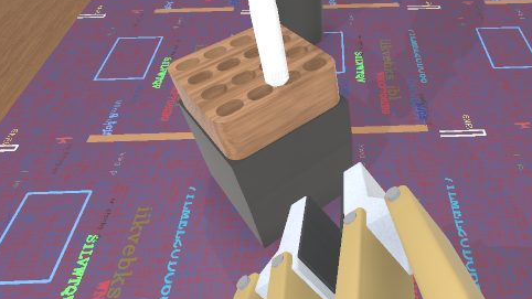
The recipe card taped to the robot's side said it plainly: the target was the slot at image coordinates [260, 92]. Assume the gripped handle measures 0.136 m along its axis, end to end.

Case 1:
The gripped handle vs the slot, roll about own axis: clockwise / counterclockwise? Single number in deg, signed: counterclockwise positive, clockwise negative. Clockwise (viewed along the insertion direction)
-26

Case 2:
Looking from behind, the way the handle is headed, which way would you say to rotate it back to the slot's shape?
Counterclockwise.

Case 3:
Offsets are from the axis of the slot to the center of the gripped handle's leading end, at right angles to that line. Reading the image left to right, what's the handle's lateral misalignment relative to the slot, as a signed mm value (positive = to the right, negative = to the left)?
+13.9 mm

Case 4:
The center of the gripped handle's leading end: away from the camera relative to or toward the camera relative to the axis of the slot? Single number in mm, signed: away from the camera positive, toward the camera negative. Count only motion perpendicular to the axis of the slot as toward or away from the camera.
-11.9

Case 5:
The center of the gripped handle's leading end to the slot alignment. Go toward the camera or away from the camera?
Away

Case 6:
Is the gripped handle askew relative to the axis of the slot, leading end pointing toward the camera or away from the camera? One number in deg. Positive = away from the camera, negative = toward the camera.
2

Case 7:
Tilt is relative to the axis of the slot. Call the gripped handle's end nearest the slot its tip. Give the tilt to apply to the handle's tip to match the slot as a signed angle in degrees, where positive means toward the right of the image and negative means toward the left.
+3°
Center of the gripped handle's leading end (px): (278, 83)
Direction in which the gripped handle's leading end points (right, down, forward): [0.04, 0.73, 0.69]
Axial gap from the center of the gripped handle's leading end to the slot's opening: 11.9 mm
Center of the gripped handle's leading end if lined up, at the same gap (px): (256, 79)
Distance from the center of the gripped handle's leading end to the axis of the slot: 18.3 mm
